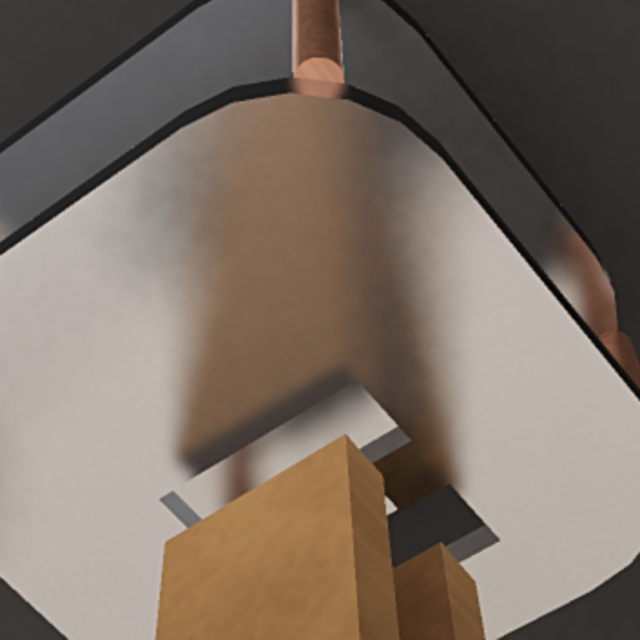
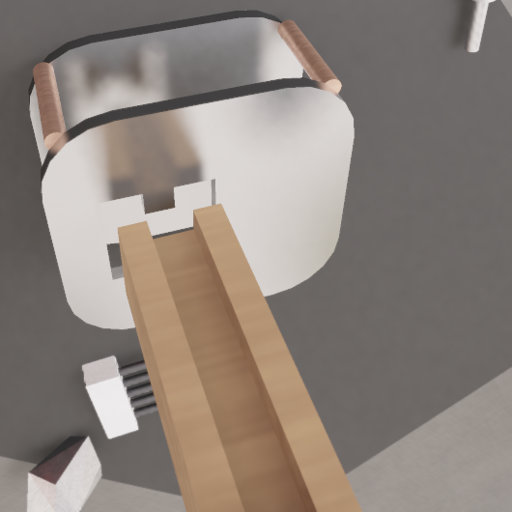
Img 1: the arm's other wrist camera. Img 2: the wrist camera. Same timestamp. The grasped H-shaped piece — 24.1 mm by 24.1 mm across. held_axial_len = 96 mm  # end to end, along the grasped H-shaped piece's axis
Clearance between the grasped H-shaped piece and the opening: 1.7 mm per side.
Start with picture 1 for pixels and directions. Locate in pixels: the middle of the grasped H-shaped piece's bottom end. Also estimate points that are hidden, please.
[320, 561]
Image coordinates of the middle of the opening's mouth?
[329, 519]
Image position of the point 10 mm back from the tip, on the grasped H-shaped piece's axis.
[322, 624]
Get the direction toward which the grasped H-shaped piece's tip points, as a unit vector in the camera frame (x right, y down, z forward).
[0.06, -0.44, 0.89]
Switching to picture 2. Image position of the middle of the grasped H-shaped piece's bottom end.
[171, 249]
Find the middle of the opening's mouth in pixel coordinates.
[162, 231]
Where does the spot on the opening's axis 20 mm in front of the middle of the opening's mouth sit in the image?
[182, 295]
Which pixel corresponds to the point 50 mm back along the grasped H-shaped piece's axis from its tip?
[245, 455]
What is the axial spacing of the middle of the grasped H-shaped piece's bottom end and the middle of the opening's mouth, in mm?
7 mm
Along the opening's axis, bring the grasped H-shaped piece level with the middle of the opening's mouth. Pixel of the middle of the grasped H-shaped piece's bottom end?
[164, 228]
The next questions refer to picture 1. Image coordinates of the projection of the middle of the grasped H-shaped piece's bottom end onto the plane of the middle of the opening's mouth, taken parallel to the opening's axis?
[319, 519]
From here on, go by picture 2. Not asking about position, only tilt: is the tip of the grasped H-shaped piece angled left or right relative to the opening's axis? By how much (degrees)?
left, 1.4 degrees
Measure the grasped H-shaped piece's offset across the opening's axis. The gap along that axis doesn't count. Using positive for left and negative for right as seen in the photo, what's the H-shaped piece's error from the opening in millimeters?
-1 mm
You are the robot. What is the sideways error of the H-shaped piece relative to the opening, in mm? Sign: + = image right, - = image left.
+1 mm
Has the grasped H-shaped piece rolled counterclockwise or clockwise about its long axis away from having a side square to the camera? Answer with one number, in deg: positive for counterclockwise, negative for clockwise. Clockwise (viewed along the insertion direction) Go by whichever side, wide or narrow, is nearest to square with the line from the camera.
-10.5
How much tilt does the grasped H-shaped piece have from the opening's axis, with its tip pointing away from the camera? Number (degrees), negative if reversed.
-2.1
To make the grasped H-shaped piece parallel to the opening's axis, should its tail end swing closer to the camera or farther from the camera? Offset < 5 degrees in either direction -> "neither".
neither
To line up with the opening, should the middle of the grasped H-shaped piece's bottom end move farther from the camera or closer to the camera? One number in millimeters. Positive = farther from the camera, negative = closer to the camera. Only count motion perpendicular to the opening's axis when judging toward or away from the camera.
1
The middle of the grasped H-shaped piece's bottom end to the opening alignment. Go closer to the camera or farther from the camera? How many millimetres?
farther, 1 mm
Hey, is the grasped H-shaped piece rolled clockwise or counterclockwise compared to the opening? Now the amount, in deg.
clockwise, 0.6 degrees
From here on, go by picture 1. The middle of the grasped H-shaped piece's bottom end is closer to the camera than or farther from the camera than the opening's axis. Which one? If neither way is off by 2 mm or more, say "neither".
neither
